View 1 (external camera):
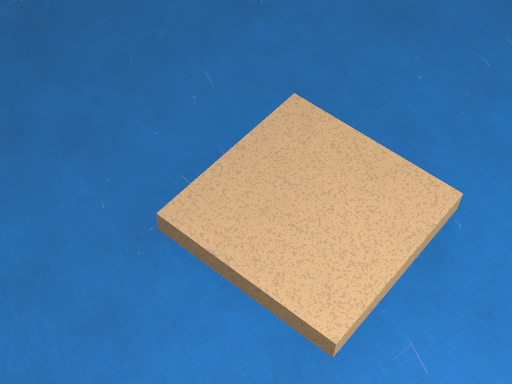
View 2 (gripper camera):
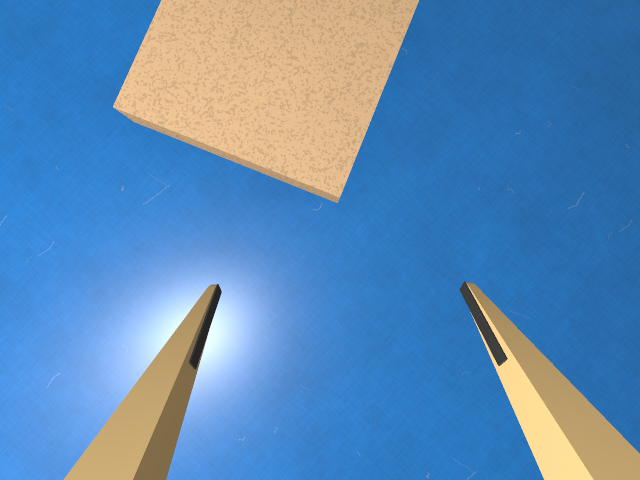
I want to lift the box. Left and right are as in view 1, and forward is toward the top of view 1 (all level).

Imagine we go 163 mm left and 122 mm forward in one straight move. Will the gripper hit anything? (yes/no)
no
